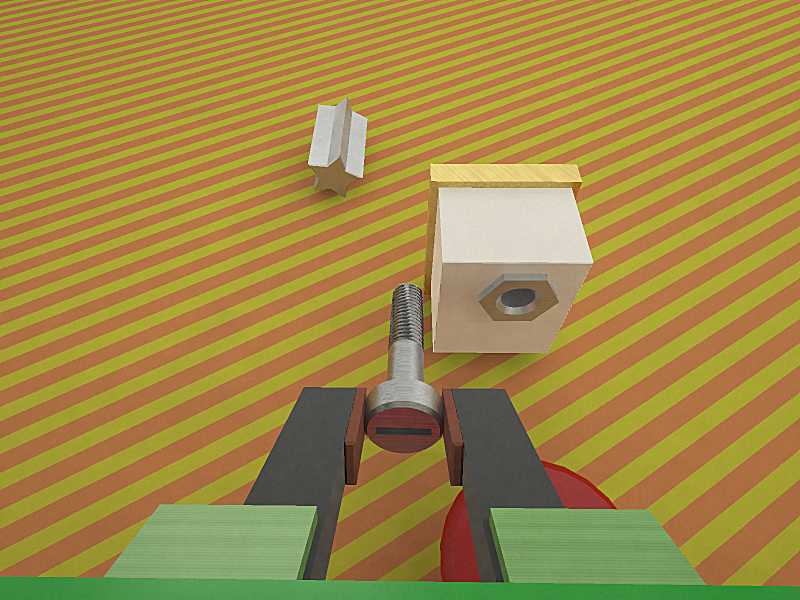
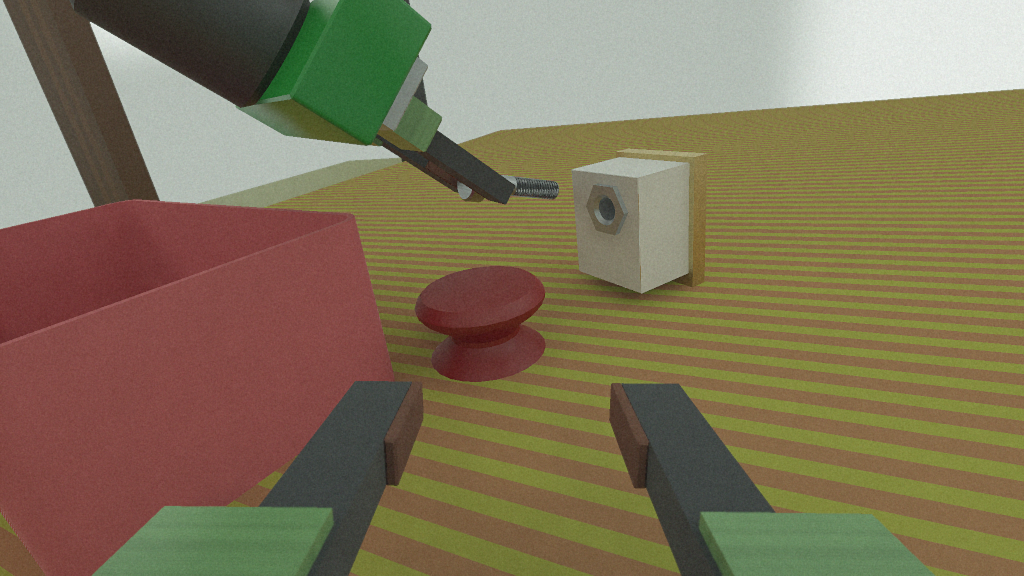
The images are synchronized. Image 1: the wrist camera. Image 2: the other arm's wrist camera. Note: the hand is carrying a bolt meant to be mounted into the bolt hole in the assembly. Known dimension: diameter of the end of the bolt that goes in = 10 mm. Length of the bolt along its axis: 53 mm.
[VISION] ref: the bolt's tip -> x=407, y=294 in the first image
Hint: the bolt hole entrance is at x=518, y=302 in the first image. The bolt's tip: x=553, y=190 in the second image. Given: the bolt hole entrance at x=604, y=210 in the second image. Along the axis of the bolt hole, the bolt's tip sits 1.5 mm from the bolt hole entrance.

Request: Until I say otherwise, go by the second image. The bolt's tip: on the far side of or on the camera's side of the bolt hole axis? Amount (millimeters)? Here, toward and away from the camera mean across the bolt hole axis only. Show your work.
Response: The second image: tip at x=553, y=190, bolt hole at x=604, y=210
The first image: tip at x=407, y=294, bolt hole at x=518, y=302
Let g be the gap along the axis, d the offset away from the second image's camera, and s the offset downward in the second image
s ≈ -16.5 mm
In the second image it looks 22.2 mm out along the axis: 0.76 g + 0.64 d + 0.03 s = 22.2
In the first image it looks -33.8 mm across the axis (right is positive): -1.0 d + 0.02 s = -33.8
Solving: g = 1.7 mm, d = 33.5 mm
So: Far side, 33.5 mm

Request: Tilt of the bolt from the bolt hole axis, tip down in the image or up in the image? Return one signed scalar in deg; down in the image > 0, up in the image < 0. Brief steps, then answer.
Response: Tip at x=553, y=190
20 mm back along its center line: x=522, y=187
If it were straight, that would be at x=523, y=198
The difference has a component of 11.2 px up in the image
At about 1.97 px/mm, that's 11.2 / 1.97 = 5.7 mm
Its rear end leans asin(5.7 / 20) = 17° that way, so its tip points down in the image
So: 17

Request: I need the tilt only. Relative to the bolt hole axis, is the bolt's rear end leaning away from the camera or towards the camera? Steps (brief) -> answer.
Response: Tip at x=553, y=190
20 mm back along its center line: x=522, y=187
If it were straight, that would be at x=523, y=198
The difference has a component of 1.4 px towards the camera
At about 1.04 px/mm, that's 1.4 / 1.04 = 1.3 mm
Its rear end leans asin(1.3 / 20) = 4° that way, so its tip points away from the camera
So: Towards
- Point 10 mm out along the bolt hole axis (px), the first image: x=523, y=327
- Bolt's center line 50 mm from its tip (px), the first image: x=403, y=420
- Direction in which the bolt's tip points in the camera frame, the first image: [0.03, -0.61, 0.80]
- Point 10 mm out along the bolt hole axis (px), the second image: x=588, y=214
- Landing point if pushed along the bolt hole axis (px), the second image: x=556, y=189
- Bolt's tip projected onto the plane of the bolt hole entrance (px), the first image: x=407, y=290

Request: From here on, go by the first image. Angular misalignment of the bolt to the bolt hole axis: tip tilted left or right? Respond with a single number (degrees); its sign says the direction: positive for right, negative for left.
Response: -1

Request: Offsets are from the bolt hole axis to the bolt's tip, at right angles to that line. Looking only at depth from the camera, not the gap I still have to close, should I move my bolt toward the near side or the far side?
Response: Toward the far side.

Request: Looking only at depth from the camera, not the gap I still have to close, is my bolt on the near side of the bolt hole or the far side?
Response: It's on the near side.
